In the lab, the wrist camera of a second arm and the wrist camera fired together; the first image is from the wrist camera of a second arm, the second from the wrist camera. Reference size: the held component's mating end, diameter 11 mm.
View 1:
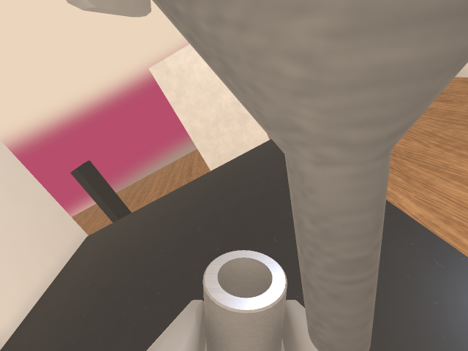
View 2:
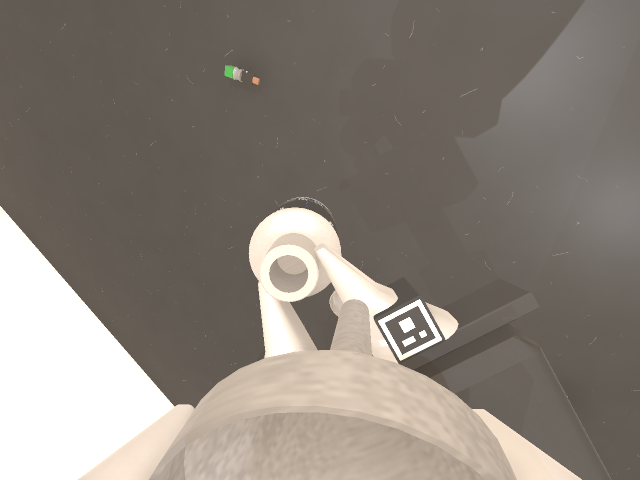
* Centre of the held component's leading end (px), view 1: (337, 332)
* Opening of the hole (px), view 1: (244, 275)
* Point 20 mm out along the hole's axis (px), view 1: (246, 197)
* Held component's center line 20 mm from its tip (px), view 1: (335, 218)
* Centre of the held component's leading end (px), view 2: (354, 312)
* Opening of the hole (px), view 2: (288, 274)
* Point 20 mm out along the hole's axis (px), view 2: (281, 296)
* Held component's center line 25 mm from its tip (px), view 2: (350, 360)
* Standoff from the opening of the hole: 6.8 mm
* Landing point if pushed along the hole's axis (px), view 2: (352, 303)
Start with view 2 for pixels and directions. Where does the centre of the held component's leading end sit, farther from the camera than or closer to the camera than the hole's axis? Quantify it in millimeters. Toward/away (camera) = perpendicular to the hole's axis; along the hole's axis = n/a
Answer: 10.0 mm farther
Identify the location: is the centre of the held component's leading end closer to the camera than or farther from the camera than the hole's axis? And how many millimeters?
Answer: 10.0 mm farther
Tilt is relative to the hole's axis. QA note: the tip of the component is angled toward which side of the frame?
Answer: Right
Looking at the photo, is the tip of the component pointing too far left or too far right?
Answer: It's pointing too far right.
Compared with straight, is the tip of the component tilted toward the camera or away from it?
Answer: The tip is tilted 4.3° toward the camera.
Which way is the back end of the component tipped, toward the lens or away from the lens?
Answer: Away from the lens
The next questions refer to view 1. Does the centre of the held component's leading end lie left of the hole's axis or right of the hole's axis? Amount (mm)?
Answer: 17.4 mm right
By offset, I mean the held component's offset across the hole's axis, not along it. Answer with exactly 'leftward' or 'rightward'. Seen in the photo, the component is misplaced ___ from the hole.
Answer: rightward
